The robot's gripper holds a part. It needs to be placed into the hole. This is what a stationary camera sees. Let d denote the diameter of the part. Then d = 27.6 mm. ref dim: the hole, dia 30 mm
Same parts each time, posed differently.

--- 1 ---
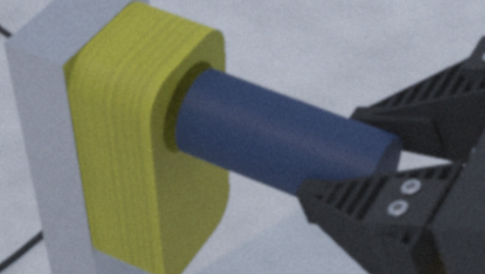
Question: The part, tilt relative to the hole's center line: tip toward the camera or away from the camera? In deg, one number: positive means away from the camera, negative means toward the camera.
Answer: 0

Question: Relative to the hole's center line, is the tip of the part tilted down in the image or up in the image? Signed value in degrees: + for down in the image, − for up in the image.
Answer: 0
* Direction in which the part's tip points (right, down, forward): [-0.90, -0.33, 0.27]

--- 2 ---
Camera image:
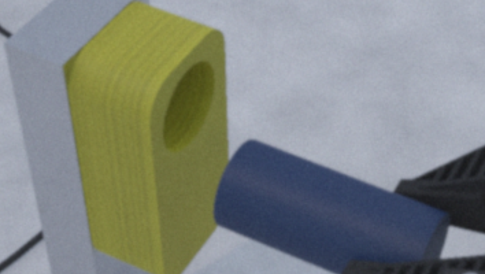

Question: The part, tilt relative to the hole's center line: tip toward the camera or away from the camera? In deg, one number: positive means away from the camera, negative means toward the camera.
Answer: 0

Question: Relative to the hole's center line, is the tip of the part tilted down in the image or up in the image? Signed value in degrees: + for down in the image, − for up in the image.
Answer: 0
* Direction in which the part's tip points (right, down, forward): [-0.90, -0.33, 0.27]

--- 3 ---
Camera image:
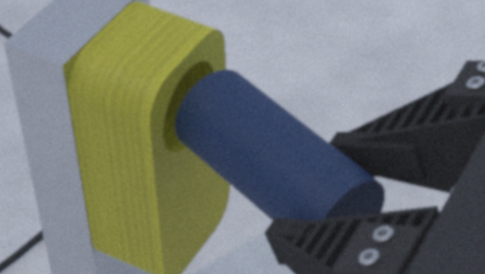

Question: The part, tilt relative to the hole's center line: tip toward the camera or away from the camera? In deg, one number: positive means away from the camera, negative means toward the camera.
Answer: 15

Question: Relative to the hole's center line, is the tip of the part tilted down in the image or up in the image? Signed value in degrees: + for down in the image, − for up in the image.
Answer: -15
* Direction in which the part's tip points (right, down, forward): [-0.70, -0.51, 0.50]

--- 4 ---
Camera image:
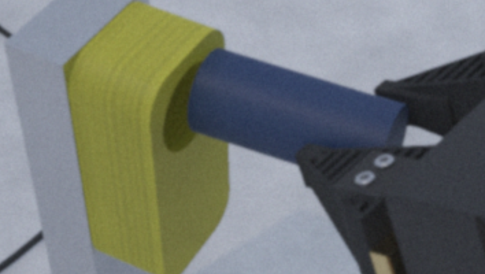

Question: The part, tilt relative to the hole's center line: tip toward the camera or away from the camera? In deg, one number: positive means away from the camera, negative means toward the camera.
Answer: -3

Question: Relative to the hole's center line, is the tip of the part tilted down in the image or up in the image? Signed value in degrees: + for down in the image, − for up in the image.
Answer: 3
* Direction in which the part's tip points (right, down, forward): [-0.93, -0.29, 0.23]

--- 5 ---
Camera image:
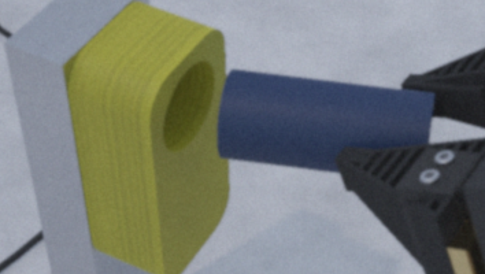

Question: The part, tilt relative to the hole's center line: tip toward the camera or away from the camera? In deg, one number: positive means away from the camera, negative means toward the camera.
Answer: -11

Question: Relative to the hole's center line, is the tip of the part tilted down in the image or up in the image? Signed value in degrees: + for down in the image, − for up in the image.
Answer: 14
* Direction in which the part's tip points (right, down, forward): [-0.99, -0.12, 0.08]

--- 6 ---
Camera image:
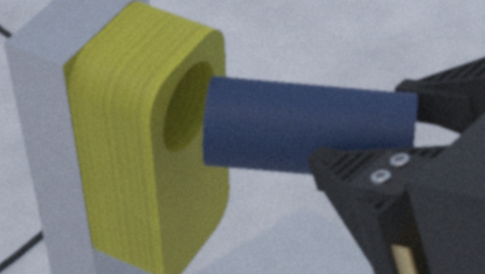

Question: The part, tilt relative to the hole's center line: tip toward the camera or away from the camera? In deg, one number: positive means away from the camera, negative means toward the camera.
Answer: -15

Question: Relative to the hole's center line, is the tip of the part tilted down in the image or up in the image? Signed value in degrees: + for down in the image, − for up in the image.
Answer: 16
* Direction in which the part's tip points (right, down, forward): [-1.00, -0.09, -0.01]

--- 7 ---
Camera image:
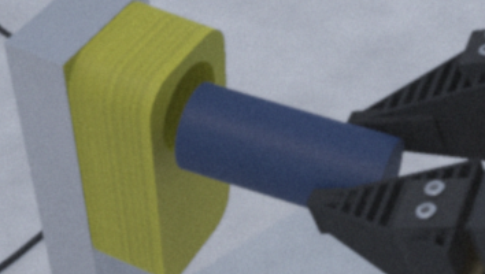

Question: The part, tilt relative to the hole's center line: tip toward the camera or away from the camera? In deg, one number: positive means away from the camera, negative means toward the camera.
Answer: -4

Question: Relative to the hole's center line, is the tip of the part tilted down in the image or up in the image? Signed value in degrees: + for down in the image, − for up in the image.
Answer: 4
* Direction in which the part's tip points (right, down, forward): [-0.94, -0.27, 0.21]
